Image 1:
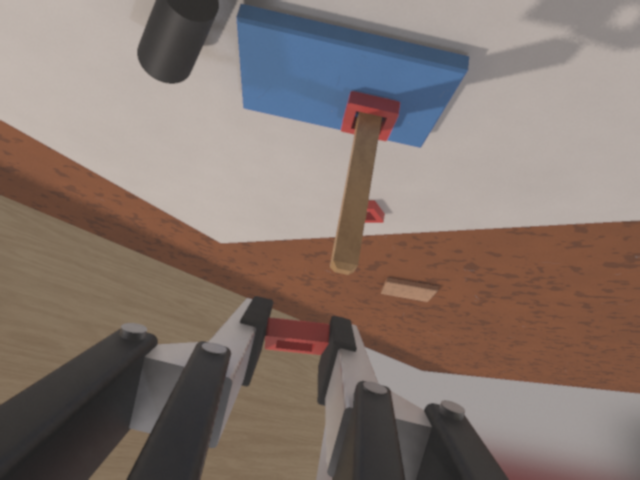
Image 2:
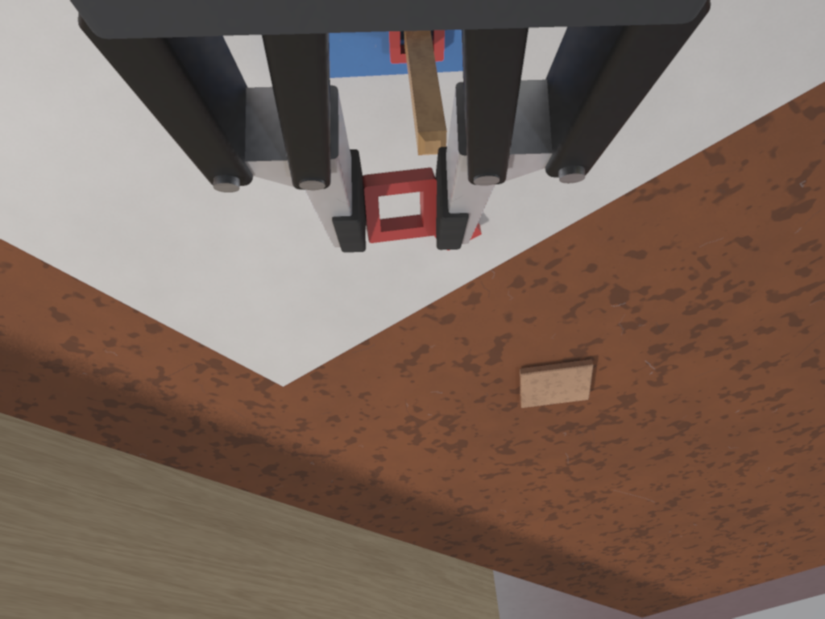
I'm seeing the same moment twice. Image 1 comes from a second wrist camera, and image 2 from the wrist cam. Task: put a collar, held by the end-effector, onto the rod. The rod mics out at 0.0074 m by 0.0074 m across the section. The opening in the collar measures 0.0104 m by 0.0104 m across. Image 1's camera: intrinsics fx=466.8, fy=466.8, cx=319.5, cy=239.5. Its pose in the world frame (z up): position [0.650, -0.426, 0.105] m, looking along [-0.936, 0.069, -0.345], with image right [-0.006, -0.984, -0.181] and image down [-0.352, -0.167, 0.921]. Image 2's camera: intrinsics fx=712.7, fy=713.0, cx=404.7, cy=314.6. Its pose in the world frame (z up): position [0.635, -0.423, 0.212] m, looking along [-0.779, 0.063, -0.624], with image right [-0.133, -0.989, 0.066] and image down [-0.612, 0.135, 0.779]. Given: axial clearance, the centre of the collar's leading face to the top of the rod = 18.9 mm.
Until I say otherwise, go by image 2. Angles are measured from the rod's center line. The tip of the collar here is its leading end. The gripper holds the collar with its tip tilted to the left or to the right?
The tip is tilted to the left.
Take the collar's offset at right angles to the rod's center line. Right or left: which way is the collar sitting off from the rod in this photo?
left
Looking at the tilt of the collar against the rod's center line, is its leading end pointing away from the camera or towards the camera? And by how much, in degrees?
Away, 5 degrees
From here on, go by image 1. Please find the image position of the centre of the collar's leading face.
(296, 327)
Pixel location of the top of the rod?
(342, 271)
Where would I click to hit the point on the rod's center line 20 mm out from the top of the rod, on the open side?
(330, 338)
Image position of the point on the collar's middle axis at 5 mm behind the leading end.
(295, 345)
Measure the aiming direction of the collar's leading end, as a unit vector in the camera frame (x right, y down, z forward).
[0.08, -0.90, 0.43]
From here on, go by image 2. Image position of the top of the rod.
(432, 147)
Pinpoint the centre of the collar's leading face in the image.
(398, 199)
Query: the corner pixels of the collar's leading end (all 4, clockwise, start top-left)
(361, 174), (432, 166), (432, 222), (366, 230)
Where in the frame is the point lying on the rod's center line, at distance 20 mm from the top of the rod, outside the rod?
(440, 200)
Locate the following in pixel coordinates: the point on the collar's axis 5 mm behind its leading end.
(401, 212)
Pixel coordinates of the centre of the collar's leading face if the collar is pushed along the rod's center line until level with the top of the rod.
(393, 149)
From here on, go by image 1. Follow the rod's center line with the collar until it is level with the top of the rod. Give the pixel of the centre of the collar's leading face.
(309, 264)
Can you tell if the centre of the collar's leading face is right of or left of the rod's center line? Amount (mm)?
Left, 10.0 mm
